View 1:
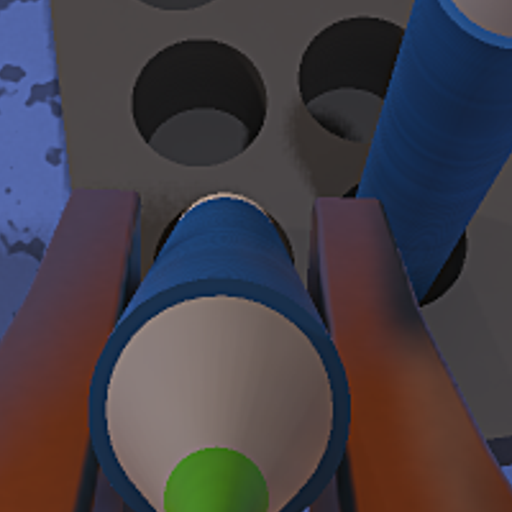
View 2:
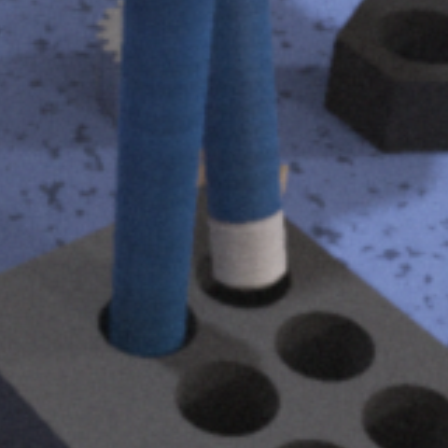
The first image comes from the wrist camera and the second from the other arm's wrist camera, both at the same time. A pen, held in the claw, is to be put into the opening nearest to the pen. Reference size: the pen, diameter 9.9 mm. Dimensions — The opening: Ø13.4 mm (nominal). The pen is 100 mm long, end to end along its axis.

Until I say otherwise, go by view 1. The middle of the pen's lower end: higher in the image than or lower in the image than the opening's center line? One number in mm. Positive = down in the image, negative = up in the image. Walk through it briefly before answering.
Leading end at (225, 245), opening at (223, 265)
Gap along the axis ≈ 1.3 mm
Pushed straight in, it lands at (225, 248)
Its miss has a component of 17.0 px up in the image
Scale that way ≈ 10.29 px/mm
Offset = 17.0 / 10.29 = 1.7 mm
=> -1.7

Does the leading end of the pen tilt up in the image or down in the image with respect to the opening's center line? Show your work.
Leading end at (225, 245)
50 mm back along its center line: (223, 308)
If it were straight, that would be at (223, 47)
The difference has a component of 248.9 px down in the image
At about 15.81 px/mm, that's 248.9 / 15.81 = 15.7 mm
Its top leans asin(15.7 / 50) = 18° that way, so its leading end points up in the image
=> up
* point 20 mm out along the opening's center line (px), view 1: (223, 209)
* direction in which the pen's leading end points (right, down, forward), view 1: [0.00, 0.02, 1.00]
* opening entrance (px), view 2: (243, 276)
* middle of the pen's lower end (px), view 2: (250, 276)
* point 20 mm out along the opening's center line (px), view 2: (259, 158)
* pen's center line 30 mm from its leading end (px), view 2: (233, 61)
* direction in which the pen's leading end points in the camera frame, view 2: [0.11, 0.86, 0.50]
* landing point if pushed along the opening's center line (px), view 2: (249, 283)

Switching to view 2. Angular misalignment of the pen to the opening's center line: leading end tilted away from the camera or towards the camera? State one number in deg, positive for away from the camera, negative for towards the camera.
-15

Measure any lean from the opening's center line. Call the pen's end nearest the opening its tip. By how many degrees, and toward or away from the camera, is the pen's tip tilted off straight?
15 degrees, toward the camera.

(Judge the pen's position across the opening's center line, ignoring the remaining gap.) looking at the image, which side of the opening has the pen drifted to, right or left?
right

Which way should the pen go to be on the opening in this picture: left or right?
left
